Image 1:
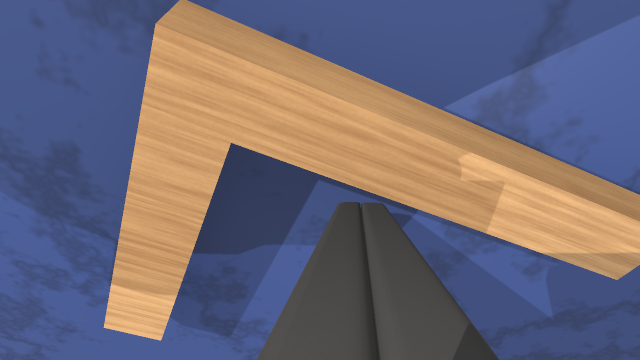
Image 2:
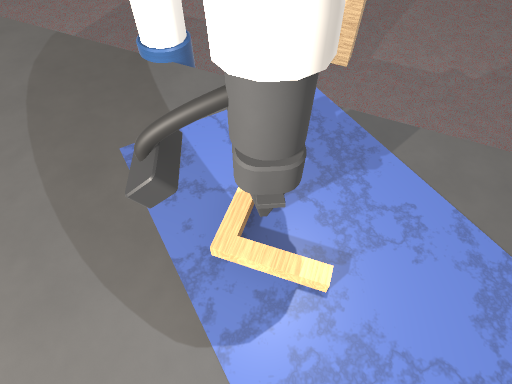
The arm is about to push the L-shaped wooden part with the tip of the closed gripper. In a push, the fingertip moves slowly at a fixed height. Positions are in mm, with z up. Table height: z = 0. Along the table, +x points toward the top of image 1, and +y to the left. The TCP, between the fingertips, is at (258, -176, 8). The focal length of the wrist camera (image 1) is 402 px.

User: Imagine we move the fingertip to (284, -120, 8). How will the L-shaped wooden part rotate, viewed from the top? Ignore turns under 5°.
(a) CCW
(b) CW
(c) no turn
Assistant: c

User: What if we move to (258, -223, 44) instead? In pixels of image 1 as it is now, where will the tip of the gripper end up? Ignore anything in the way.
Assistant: (585, 329)

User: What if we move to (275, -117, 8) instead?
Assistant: (139, 158)

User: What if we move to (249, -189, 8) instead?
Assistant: (401, 233)

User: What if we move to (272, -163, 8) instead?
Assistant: (316, 170)

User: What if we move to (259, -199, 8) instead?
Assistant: (438, 209)
